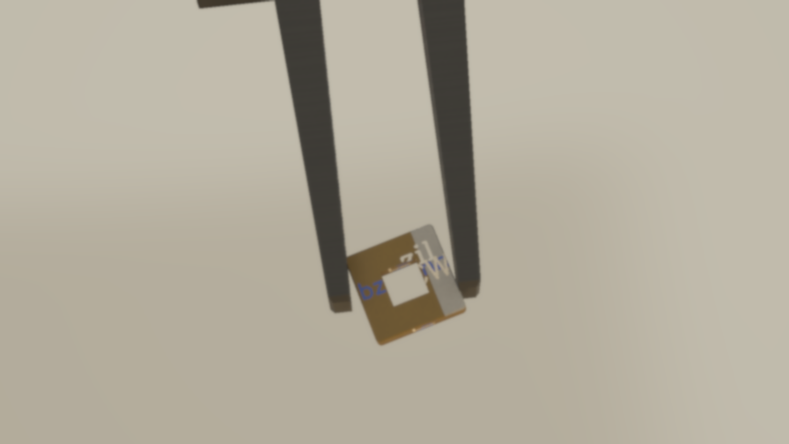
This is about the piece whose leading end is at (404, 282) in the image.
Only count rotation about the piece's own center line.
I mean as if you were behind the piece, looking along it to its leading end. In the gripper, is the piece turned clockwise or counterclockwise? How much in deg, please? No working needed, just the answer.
Clockwise, 14.5 degrees
